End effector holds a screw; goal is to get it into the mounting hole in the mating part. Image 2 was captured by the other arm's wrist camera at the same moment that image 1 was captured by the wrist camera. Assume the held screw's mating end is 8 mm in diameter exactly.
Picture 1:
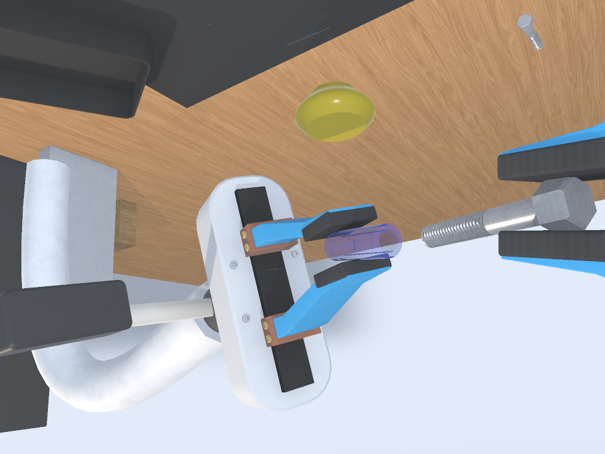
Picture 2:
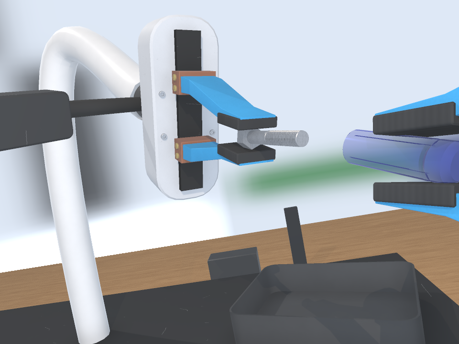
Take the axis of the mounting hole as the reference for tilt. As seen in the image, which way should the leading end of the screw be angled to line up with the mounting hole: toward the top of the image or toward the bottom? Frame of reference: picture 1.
top

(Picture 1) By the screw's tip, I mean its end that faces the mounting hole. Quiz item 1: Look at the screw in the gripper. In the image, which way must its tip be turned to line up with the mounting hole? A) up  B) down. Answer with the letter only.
A

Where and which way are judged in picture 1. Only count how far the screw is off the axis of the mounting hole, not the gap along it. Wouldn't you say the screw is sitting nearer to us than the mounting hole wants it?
Yes

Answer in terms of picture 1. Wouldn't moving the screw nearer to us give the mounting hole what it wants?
No

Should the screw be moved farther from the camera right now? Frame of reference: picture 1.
Yes
